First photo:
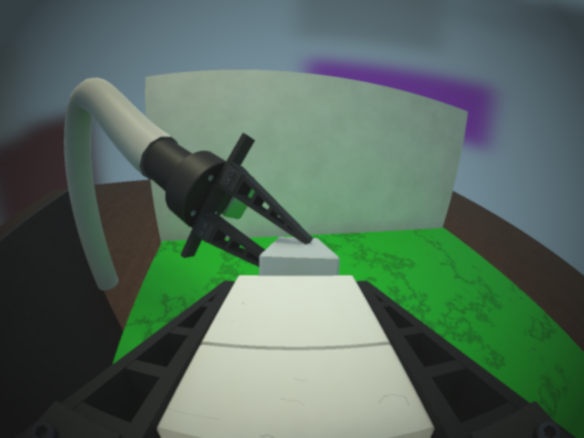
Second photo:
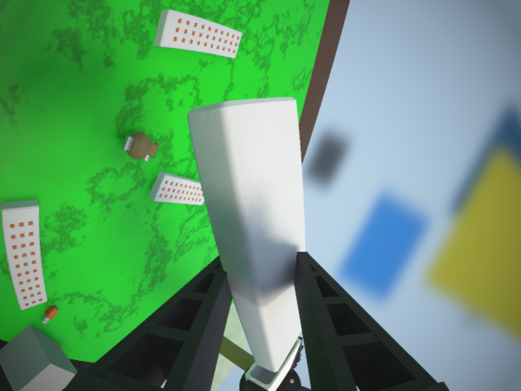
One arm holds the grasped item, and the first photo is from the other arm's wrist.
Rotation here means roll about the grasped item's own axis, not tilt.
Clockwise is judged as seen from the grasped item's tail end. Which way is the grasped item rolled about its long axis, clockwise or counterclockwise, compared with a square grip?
clockwise
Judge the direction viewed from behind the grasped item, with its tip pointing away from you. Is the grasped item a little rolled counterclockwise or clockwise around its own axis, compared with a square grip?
clockwise
